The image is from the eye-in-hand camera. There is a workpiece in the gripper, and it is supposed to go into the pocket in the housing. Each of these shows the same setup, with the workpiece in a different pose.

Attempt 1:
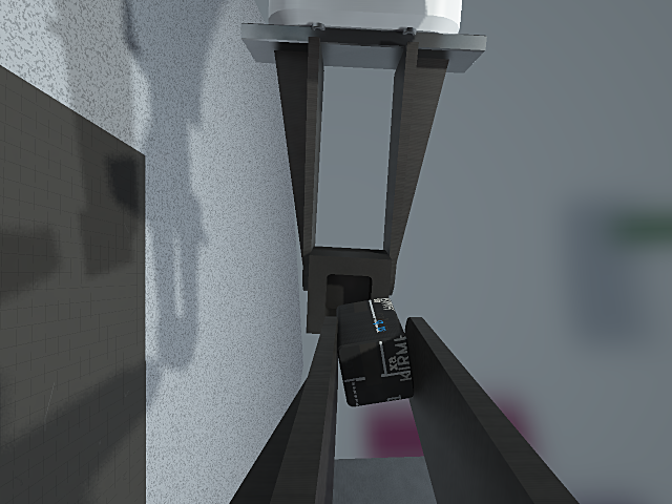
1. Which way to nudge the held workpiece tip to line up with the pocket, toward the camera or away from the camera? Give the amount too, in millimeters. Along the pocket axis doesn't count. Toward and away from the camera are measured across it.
Toward, 0.8 mm
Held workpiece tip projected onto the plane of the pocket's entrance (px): [362, 297]
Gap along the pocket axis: 29.3 mm

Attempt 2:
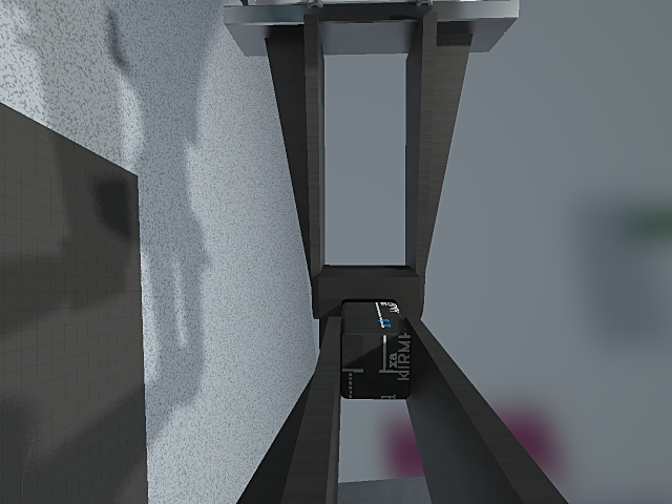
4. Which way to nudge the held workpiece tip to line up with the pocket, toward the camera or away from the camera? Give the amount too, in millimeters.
0.0 mm
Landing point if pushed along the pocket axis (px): [368, 326]
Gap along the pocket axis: 2.1 mm

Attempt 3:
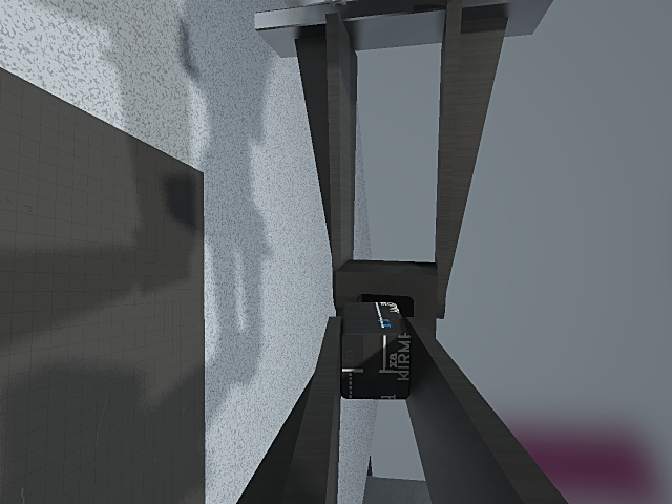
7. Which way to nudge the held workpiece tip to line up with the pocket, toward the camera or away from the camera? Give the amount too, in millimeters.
Toward, 2.4 mm
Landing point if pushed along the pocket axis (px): [370, 324]
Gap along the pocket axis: 3.5 mm

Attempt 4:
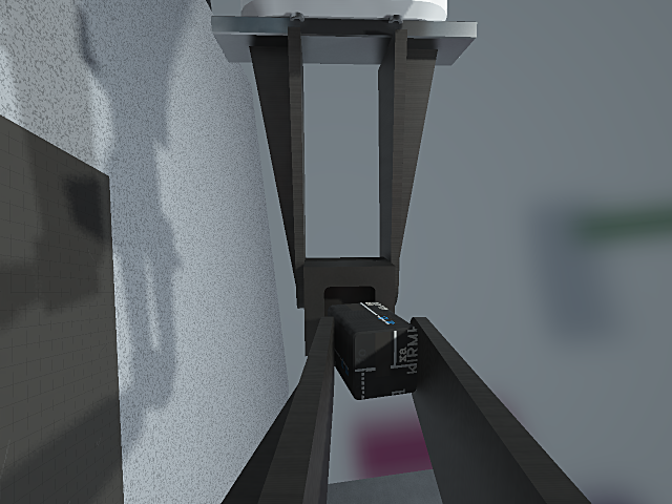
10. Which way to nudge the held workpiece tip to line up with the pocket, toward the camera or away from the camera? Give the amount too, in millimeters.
Toward, 1.6 mm
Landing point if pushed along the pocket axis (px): [349, 316]
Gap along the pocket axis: 13.8 mm

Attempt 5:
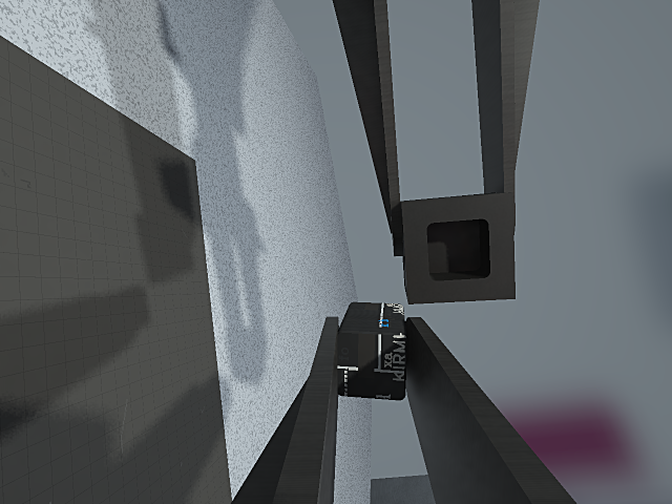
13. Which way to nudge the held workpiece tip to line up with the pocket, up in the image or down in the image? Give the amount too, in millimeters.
Up, 24.8 mm
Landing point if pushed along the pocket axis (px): [375, 326]
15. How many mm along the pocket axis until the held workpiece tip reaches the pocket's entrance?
Unclear when looking along the axis: roughly 0 to 12 mm. A look from the side would help.

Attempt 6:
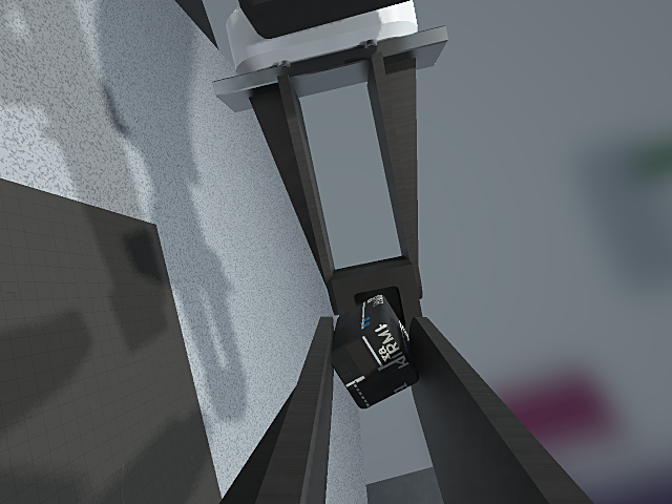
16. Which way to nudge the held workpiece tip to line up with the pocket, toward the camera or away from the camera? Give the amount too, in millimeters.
Away, 4.4 mm
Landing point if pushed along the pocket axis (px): [367, 303]
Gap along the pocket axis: 27.9 mm

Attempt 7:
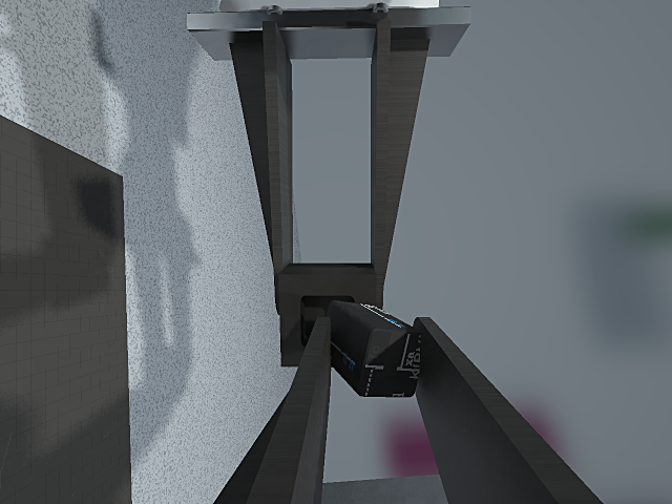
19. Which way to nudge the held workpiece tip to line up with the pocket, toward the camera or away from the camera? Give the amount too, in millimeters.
Away, 0.6 mm
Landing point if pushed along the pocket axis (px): [348, 322]
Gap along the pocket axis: 6.7 mm

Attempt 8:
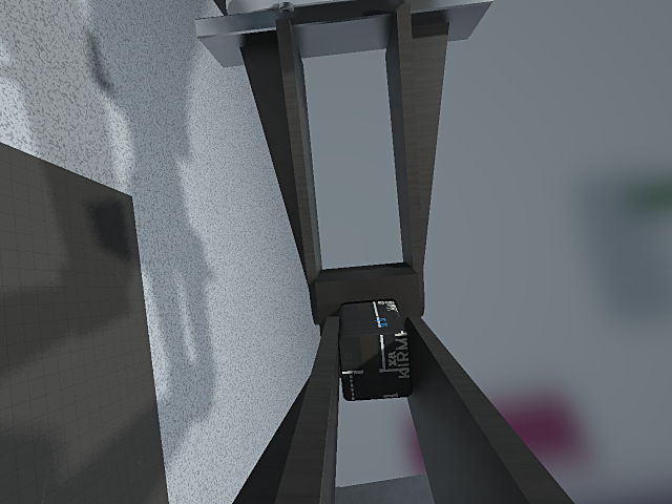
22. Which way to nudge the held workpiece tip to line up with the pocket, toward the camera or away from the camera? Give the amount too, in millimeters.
0.0 mm
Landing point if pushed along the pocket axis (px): [369, 328]
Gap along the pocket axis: 0.2 mm
